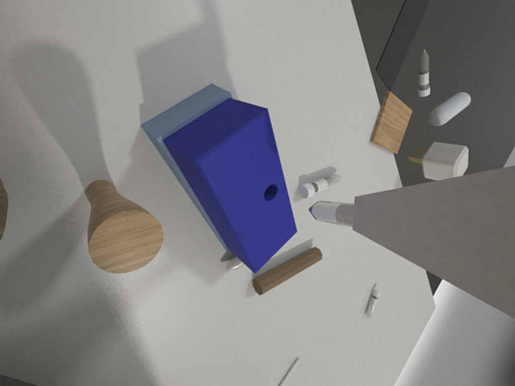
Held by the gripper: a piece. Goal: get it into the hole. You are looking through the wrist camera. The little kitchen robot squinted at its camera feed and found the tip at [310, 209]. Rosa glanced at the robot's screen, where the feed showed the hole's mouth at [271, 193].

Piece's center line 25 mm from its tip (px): [348, 215]
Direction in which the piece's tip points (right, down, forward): [-0.35, -0.01, 0.94]
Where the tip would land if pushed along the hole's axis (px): [270, 186]
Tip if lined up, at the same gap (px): [310, 216]
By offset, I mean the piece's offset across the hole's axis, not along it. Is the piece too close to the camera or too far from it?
Too close
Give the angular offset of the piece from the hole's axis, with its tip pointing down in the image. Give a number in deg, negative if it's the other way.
11
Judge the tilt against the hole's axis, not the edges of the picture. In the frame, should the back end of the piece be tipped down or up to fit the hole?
down
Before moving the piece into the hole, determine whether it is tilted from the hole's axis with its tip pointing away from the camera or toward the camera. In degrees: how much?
Away, 32 degrees
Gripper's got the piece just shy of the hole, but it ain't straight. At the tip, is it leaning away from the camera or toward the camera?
Away
